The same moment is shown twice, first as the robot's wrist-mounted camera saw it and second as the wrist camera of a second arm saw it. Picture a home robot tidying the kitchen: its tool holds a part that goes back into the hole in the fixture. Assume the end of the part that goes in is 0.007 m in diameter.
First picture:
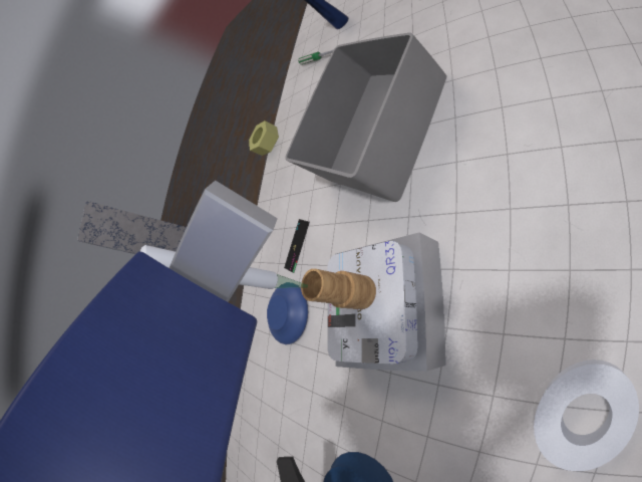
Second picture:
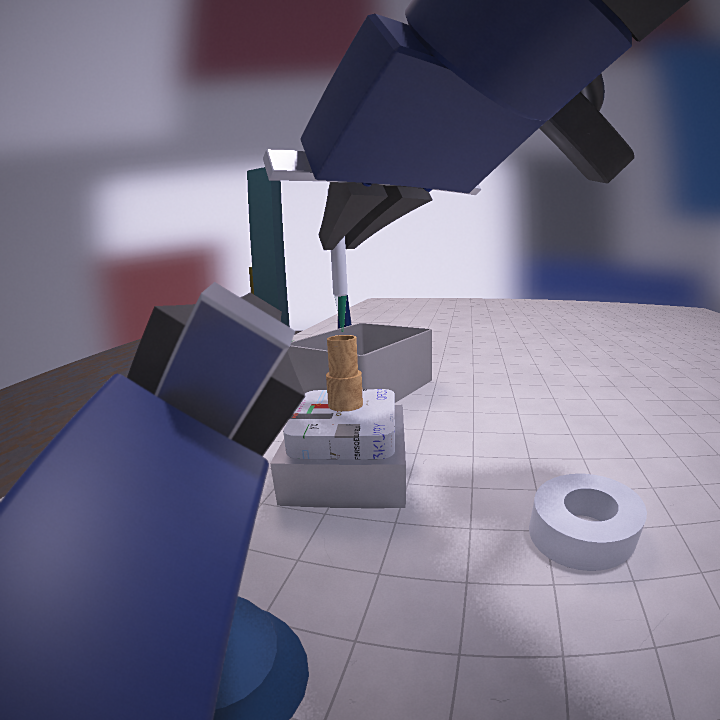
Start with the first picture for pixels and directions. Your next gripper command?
It's lined up and straight, so slide it straight in.
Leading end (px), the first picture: (307, 286)
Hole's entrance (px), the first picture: (311, 284)
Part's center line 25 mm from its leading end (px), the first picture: (266, 279)
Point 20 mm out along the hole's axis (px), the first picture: (280, 279)
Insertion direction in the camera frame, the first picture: [0.70, 0.21, 0.68]
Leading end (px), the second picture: (342, 331)
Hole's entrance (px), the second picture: (341, 337)
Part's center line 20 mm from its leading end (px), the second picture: (340, 296)
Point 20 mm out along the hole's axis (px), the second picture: (339, 303)
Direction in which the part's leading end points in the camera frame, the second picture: [0.05, 0.96, 0.26]
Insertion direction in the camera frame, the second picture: [0.05, 0.96, 0.26]
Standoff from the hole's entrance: 4.0 mm
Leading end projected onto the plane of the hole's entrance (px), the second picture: (342, 338)
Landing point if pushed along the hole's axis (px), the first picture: (312, 286)
